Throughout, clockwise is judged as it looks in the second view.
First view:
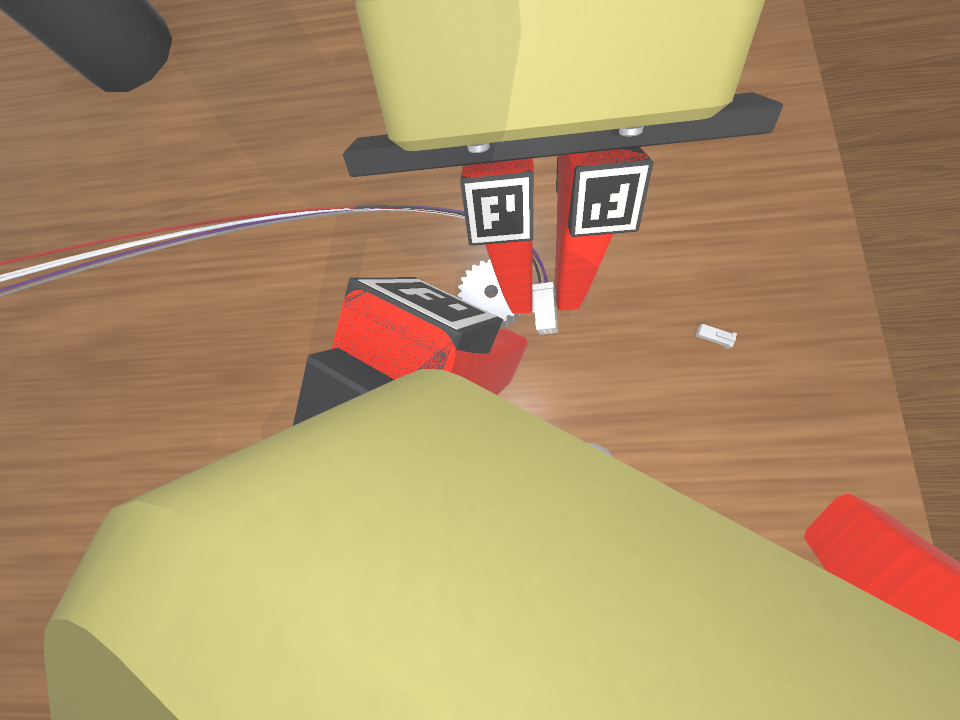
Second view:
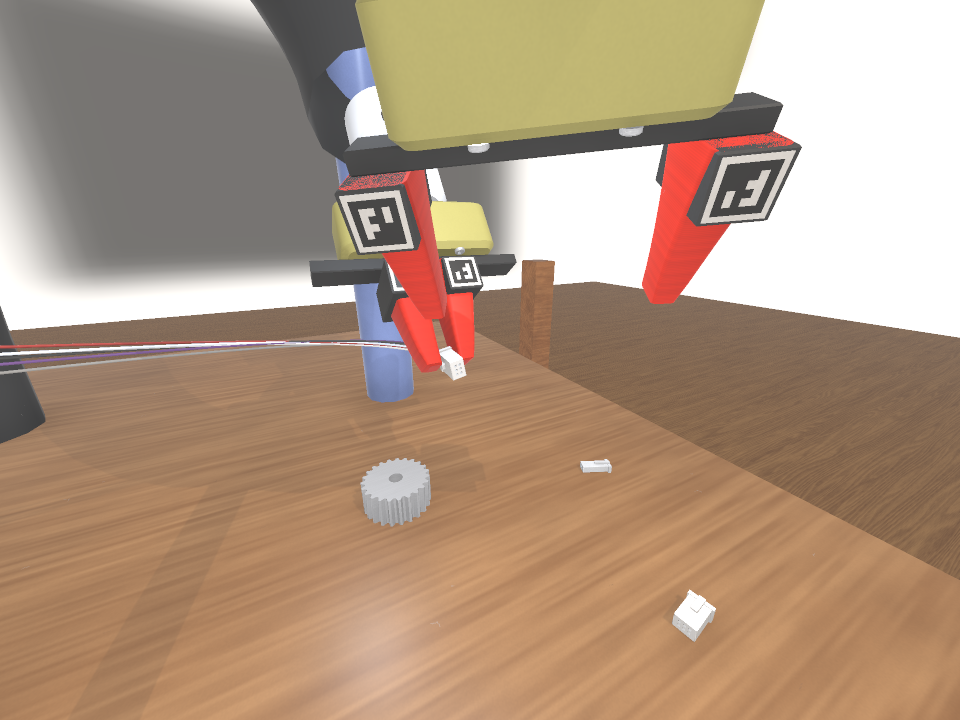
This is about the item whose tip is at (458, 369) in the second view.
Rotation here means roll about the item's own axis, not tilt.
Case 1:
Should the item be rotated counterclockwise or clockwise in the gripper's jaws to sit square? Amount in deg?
11 deg clockwise

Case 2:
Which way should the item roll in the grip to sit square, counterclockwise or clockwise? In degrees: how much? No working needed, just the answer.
11 deg clockwise
